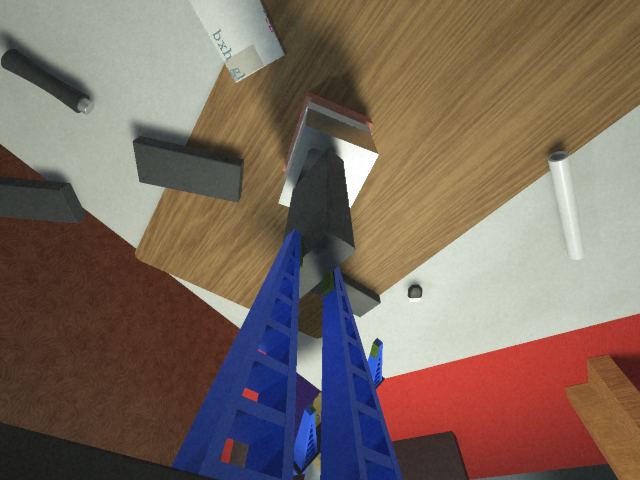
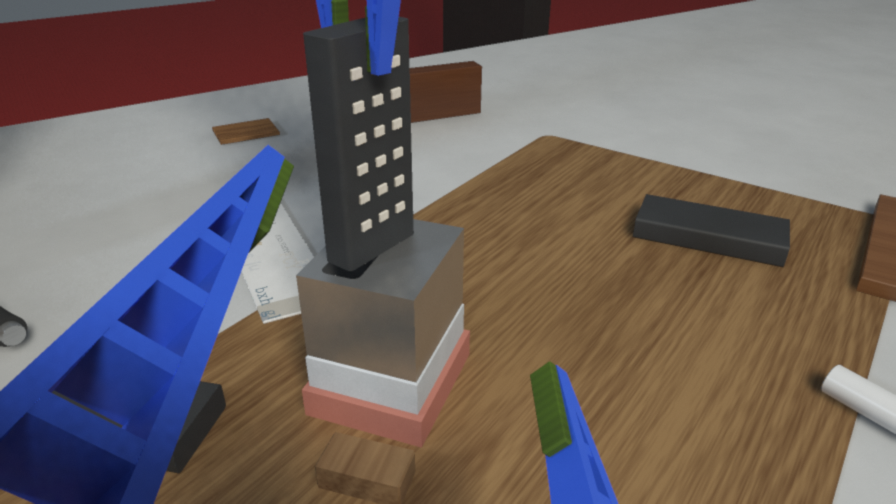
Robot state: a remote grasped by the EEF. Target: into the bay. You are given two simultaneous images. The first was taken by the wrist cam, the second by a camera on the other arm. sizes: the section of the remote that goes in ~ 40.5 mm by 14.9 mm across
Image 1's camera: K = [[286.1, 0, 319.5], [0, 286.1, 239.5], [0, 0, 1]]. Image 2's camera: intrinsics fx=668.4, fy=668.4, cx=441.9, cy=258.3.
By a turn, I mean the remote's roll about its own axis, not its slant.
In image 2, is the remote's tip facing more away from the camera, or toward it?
Away

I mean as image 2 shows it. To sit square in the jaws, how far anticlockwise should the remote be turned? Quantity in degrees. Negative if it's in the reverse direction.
-5

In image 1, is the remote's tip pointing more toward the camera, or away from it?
Away
